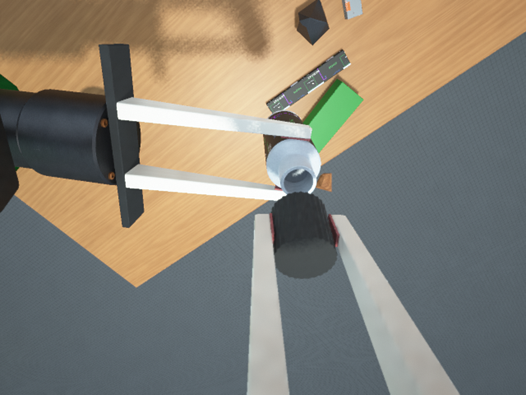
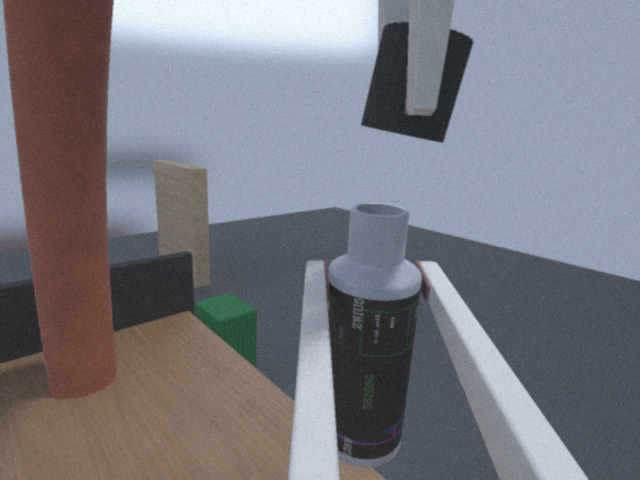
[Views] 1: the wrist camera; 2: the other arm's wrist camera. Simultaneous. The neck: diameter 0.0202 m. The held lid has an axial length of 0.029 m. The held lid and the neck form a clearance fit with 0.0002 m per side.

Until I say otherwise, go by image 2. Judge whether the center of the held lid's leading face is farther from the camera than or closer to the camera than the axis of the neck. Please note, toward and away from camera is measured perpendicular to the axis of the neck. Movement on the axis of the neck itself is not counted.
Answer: Closer
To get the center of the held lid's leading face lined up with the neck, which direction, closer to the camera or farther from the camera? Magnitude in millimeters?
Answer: 2.1 mm farther
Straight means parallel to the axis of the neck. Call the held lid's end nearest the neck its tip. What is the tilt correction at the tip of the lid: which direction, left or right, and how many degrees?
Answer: Right, 9°
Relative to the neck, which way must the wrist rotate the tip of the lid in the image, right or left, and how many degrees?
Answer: Right, 9 degrees
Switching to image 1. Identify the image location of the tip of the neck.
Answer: x=298, y=182
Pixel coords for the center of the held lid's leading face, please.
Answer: x=298, y=213
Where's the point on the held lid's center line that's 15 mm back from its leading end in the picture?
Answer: x=301, y=235
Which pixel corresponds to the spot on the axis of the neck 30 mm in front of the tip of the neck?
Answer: x=306, y=210
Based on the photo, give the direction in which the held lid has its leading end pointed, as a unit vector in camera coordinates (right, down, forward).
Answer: [0.01, -0.61, 0.79]
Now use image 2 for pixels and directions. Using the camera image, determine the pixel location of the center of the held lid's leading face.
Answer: x=401, y=133
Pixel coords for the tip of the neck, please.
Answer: x=379, y=209
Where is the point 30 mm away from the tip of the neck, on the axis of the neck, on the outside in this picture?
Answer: x=387, y=119
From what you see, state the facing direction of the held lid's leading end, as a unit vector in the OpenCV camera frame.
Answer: [-0.20, 0.93, 0.30]
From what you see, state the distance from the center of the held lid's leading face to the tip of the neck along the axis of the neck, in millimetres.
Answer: 25.7
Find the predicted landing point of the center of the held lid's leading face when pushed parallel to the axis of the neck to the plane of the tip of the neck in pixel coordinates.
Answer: x=393, y=211
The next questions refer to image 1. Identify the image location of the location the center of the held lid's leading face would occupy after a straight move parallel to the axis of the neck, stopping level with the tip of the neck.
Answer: x=292, y=188
